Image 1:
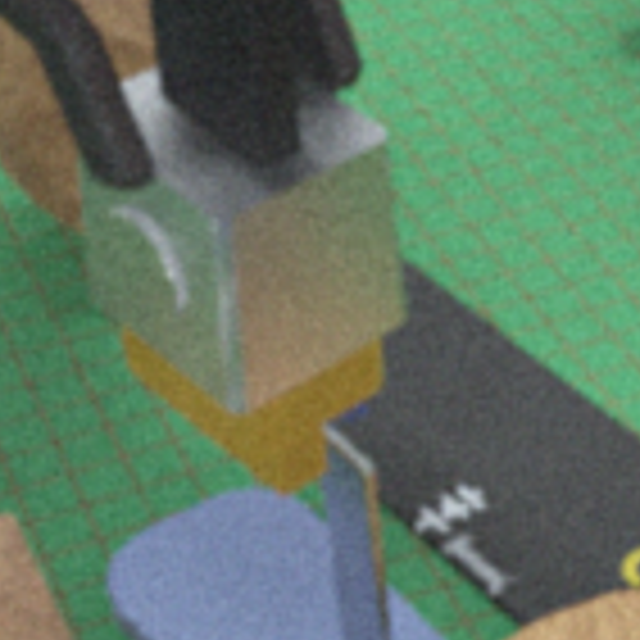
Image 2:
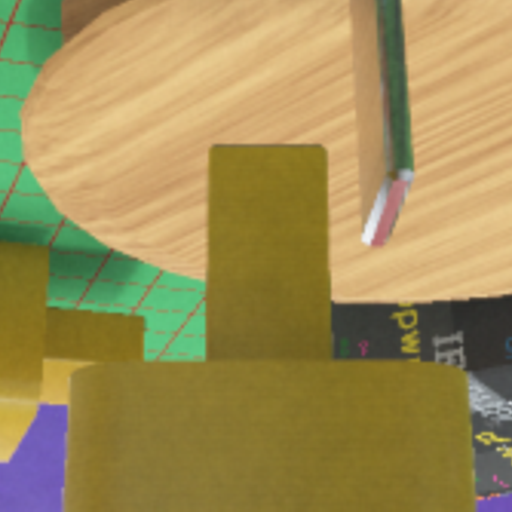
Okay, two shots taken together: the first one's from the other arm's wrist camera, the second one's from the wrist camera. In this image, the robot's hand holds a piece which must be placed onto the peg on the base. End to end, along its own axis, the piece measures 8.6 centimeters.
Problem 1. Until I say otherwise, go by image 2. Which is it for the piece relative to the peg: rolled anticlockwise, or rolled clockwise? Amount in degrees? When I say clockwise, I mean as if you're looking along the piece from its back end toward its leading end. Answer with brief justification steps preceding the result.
Across its leading end, its midline runs from [211, 192] to [323, 191]
Matched to the peg, that would run from [211, 189] to [323, 193]
So it's rolled about 6° anticlockwise
So: anticlockwise, 6 degrees
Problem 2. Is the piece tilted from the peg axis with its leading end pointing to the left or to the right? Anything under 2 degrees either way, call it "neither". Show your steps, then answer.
Leading end at [267, 191]
10 mm back along its center line: [268, 335]
If it were straight, that would be at [270, 331]
The difference has a component of 2.4 px to the left
At about 14.85 px/mm, that's 2.4 / 14.85 = 0.2 mm
Its back end leans asin(0.2 / 10) = 1° that way, so its leading end points to the right
So: neither
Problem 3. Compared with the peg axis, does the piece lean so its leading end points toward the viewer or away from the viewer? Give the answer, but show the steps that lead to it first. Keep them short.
If it were straight, the piece would be seen about 66° from end-on
It's seen about 70° from end-on
Its back end leans 70 - 66 = 4° away from the viewer, so its leading end points toward the viewer
So: toward
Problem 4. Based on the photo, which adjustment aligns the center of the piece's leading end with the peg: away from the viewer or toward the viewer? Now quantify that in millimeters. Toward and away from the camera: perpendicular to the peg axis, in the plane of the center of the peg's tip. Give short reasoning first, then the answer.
Image 2: leading end at [267, 191], peg at [388, 214]
Image 1: leading end at [263, 450], peg at [344, 445]
Let g be the gap along the axis, d the offset away from image 2's camera, and s the offset to the right in image 2
s ≈ -8.6 mm
In image 2 it looks -1.9 mm out along the axis: 0.92 g + 0.4 d + 0.01 s = -1.9
In image 1 it looks 0.8 mm out along the axis: 0.75 g - 0.52 d + 0.4 s = 0.8
Solving: g = 1.0 mm, d = -6.8 mm
So: away, 6.8 mm
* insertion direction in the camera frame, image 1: [-0.05, 0.79, 0.62]
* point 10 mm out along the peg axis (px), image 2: [396, 349]
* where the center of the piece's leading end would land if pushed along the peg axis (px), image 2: [267, 179]
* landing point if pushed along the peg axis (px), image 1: [264, 455]
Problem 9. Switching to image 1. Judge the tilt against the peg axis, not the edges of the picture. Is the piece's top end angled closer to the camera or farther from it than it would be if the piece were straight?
It's angled closer to the camera.
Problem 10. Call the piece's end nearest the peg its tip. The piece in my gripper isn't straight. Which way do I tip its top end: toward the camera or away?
Away from the camera.
